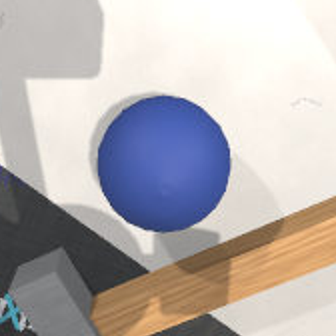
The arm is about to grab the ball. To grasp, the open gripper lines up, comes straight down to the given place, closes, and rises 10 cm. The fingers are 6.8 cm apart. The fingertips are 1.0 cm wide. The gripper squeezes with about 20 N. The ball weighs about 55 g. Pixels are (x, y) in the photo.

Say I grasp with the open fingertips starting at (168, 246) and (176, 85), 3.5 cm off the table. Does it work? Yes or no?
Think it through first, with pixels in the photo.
Way in: clear.
The fingers overlap it by 2.1 cm from their tips.
Width at the pads: 5.3 cm
Once gripped, the pads press on it about 10° from head-on.
Weight: about 55 g
Center of mass: (163, 165), 0.4 cm horizontally from the middle of where it's gripped
The pads can hold that.
Answer: Yes
